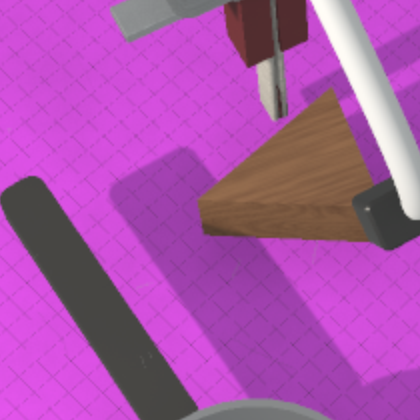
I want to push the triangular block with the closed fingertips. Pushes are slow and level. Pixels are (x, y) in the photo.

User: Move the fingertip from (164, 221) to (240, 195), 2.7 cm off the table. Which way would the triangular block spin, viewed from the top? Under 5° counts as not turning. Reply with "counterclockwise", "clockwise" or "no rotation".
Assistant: no rotation
